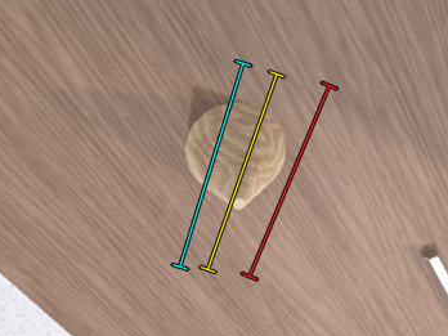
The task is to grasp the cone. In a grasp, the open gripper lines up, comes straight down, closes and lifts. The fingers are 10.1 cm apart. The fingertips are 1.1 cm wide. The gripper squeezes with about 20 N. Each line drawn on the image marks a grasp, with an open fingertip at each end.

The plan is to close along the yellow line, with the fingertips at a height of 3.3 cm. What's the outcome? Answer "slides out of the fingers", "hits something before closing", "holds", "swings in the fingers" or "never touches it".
holds
